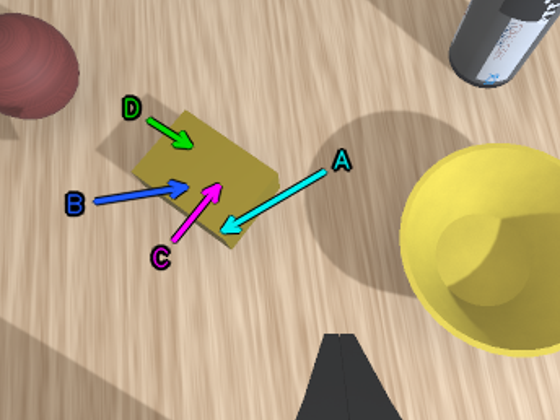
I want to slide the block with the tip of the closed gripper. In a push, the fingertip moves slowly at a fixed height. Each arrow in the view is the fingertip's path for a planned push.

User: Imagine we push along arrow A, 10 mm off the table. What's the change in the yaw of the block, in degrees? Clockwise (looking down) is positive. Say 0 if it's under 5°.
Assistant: 17

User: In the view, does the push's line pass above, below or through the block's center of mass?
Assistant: Below it

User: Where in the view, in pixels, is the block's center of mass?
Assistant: (208, 180)
